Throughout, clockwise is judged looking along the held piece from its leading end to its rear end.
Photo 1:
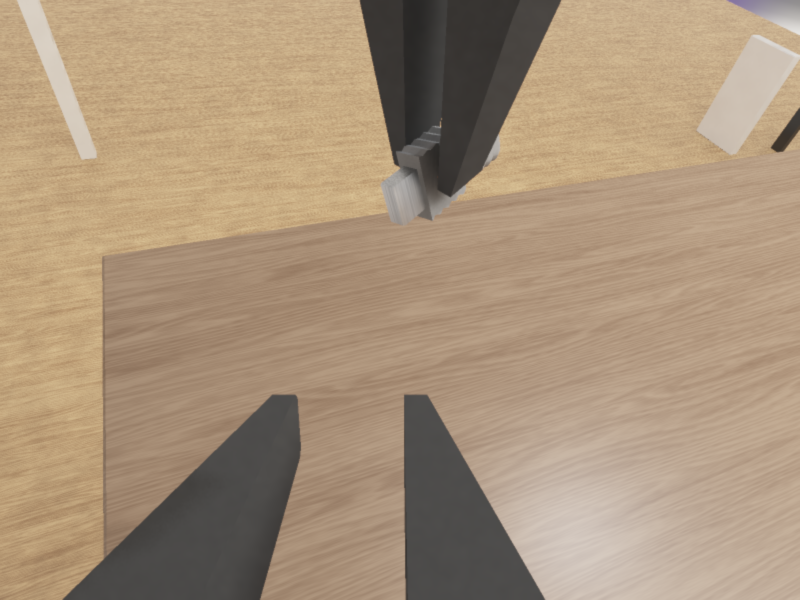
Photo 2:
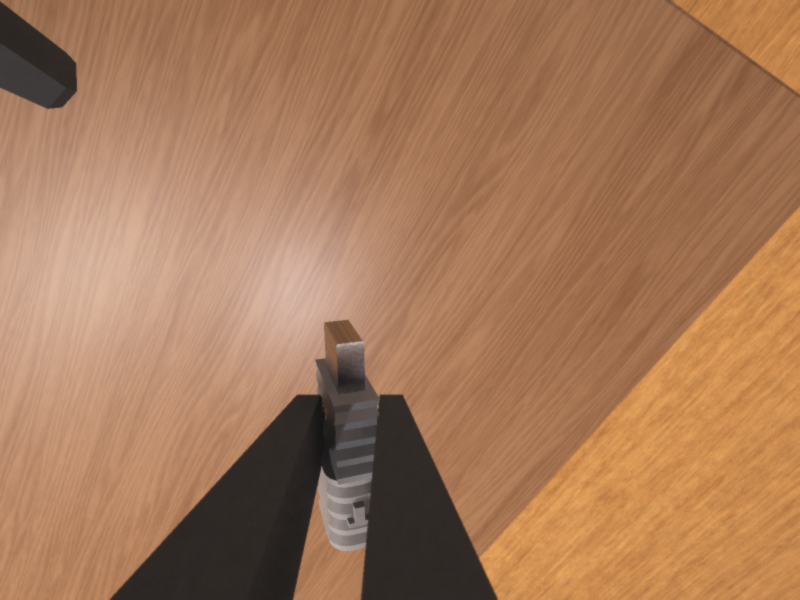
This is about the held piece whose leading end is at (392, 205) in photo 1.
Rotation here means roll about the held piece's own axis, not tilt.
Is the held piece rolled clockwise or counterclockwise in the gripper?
Counterclockwise
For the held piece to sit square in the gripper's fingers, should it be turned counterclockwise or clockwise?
Clockwise
